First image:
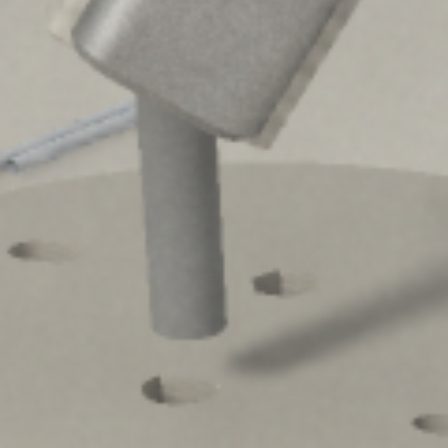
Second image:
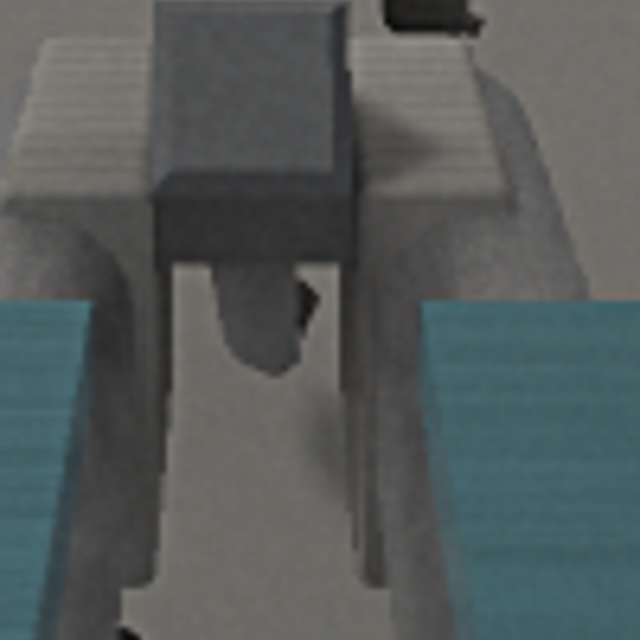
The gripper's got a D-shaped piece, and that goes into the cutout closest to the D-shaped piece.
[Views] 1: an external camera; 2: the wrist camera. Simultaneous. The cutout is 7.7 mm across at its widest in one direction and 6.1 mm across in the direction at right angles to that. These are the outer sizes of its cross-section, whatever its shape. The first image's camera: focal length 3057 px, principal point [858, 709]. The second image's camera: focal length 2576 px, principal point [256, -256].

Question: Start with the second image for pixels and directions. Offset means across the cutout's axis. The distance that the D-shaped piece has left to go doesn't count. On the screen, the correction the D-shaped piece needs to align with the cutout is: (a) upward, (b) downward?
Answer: (a) upward

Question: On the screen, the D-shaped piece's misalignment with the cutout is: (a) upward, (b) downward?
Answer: (b) downward

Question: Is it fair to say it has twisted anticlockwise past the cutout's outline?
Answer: Yes

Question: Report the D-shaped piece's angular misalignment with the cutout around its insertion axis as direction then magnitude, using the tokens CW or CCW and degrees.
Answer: CCW 25

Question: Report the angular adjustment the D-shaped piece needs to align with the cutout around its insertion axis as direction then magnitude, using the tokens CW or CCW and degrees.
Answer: CW 25
